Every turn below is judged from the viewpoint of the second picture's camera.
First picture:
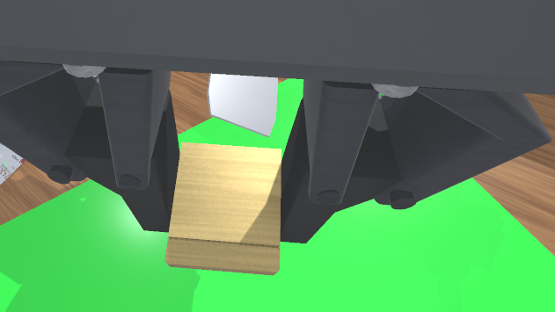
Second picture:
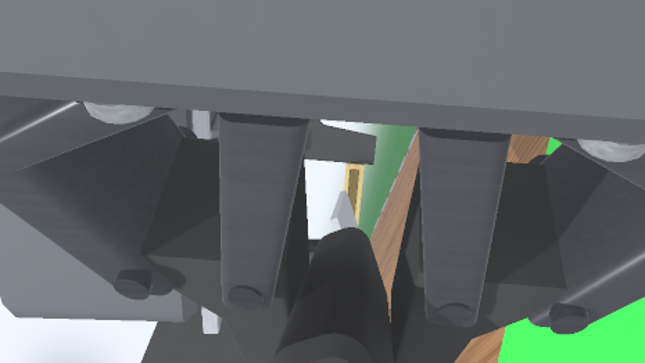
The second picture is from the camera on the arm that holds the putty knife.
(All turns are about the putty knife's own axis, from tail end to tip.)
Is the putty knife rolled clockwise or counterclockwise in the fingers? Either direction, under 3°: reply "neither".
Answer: Counterclockwise
